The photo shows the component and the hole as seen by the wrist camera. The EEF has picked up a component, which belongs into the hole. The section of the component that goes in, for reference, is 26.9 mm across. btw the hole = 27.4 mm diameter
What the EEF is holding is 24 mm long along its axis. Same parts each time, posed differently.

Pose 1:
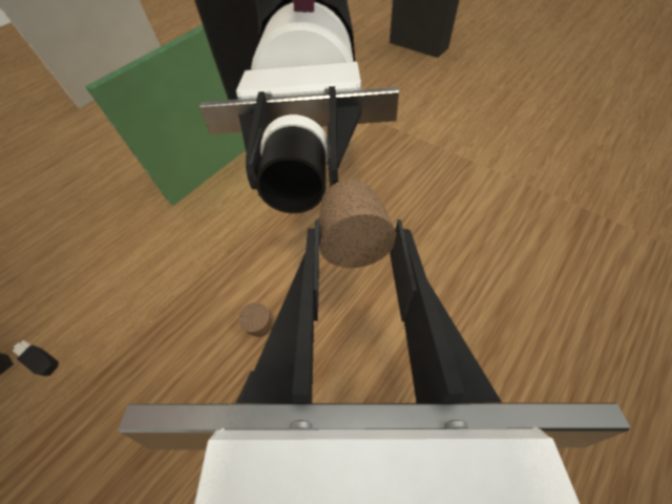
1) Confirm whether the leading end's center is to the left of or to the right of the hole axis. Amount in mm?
24 mm right
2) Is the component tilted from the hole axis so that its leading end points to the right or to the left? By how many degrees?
6° left
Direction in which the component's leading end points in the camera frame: [-0.12, -0.74, 0.66]

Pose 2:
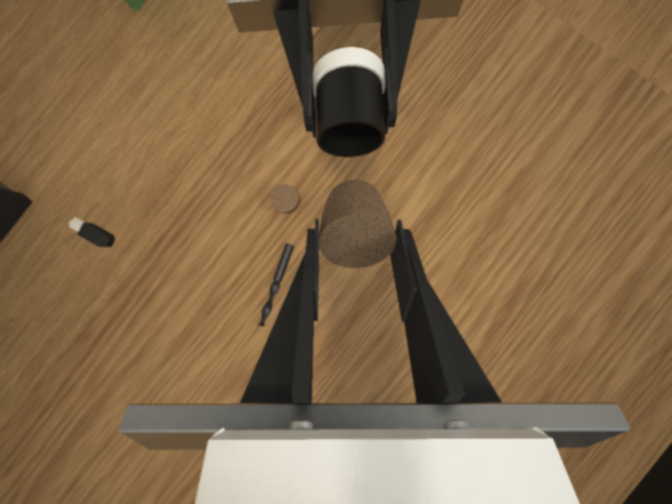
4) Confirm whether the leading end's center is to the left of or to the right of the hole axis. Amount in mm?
0 mm
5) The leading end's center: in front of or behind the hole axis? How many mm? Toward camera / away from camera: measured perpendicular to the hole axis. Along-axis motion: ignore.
3 mm in front
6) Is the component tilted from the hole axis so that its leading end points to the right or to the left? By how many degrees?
2° left
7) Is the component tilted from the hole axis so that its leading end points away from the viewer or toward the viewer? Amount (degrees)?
31° away
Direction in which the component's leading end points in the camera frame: [-0.01, -0.74, 0.67]

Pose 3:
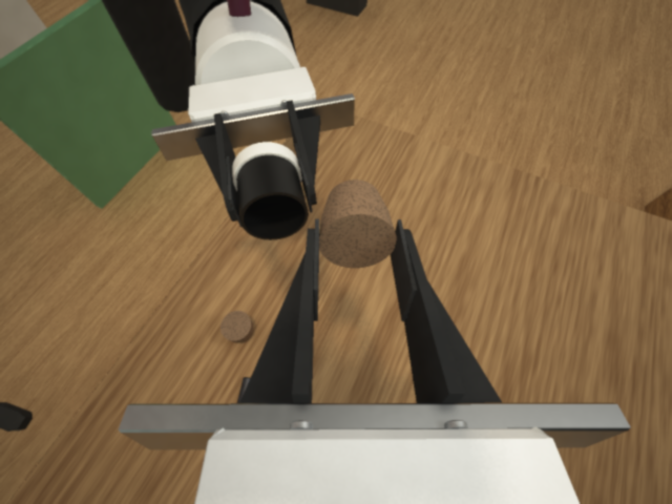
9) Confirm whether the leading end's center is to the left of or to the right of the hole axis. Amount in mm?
34 mm right
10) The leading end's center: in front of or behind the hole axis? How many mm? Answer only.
6 mm in front
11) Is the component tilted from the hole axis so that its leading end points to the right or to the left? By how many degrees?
12° right
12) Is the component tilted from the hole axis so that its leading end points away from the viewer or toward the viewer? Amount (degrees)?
7° away
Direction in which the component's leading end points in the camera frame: [-0.01, -0.74, 0.67]

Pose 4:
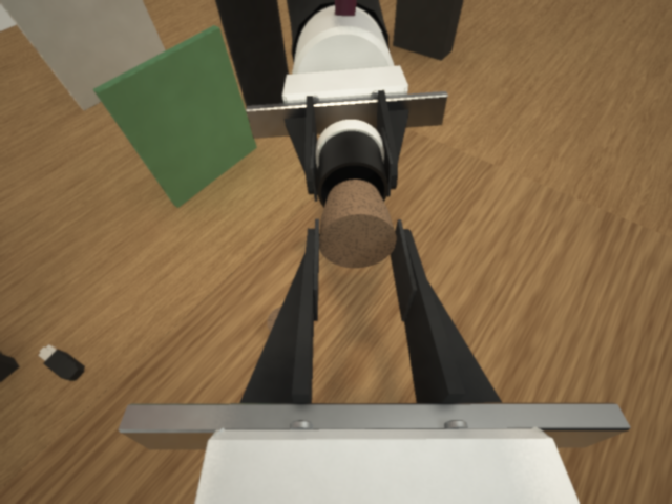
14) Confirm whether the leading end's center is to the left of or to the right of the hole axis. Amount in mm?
0 mm
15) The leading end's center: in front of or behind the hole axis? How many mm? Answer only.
0 mm
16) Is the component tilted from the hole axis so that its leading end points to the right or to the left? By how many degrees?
0°
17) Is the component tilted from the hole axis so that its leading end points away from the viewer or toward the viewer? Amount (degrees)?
0°
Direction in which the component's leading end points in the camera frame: [-0.01, -0.74, 0.67]

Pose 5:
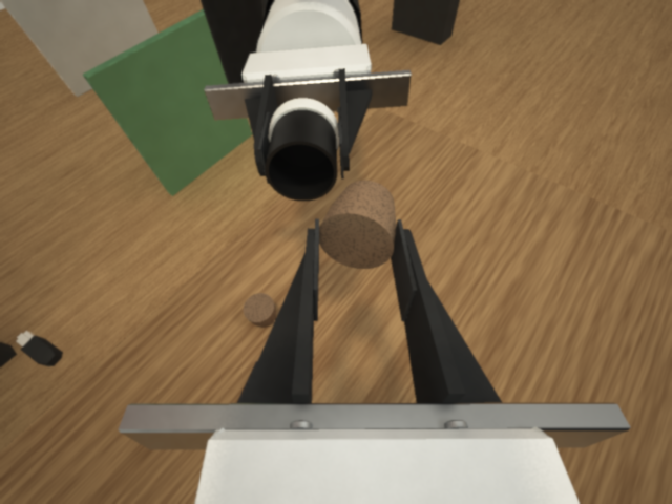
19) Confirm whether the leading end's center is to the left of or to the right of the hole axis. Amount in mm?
27 mm right
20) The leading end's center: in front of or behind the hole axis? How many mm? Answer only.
8 mm behind
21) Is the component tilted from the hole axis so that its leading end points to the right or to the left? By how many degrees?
16° right
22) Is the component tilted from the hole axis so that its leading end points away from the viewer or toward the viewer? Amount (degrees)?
2° away
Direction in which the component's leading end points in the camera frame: [0.27, -0.72, 0.64]

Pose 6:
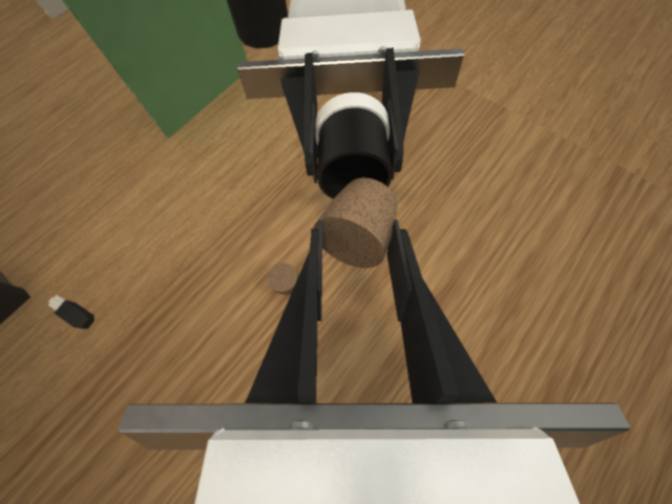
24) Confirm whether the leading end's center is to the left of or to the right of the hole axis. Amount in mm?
6 mm right
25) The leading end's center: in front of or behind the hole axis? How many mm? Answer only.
4 mm behind
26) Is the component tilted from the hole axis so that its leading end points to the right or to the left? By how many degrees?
24° right
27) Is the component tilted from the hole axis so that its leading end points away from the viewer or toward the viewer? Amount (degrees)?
6° away
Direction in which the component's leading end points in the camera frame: [0.42, -0.77, 0.49]
